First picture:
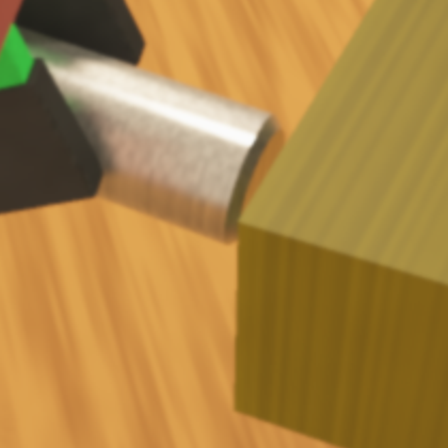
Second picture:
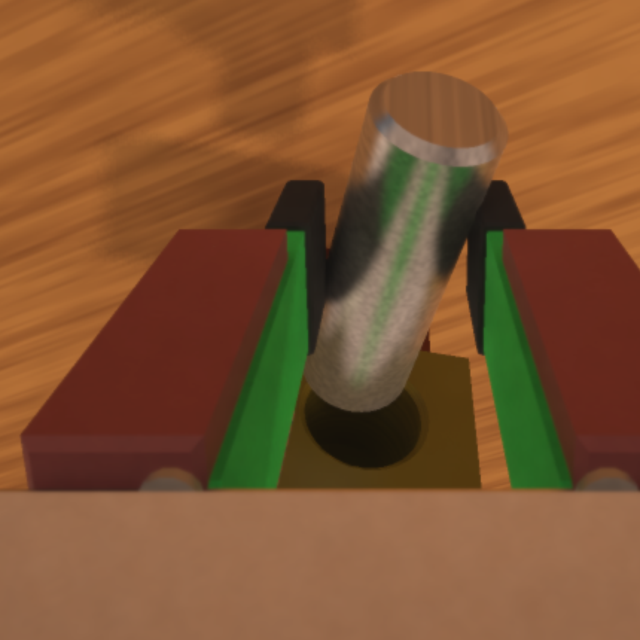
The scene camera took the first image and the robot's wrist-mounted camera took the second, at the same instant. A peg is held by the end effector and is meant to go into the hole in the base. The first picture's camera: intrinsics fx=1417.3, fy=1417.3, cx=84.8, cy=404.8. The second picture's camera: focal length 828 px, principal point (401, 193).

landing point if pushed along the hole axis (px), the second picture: (344, 397)
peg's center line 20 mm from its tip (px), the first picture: (156, 146)
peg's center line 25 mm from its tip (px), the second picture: (377, 298)
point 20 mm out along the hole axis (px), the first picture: (219, 137)
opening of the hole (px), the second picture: (365, 411)
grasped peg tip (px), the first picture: (262, 184)
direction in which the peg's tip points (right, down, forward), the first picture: [0.89, 0.37, -0.26]
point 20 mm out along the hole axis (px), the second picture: (385, 353)
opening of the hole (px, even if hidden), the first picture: (328, 168)
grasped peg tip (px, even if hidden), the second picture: (353, 369)
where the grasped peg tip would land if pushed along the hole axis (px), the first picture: (316, 200)
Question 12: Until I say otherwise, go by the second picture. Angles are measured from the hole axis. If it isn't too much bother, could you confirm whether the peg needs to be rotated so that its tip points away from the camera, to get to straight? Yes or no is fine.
No
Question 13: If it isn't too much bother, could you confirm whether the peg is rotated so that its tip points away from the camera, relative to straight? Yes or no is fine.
Yes
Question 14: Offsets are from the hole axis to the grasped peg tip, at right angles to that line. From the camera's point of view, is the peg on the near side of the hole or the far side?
The far side.
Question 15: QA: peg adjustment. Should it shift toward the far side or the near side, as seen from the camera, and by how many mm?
Near side, 1.9 mm
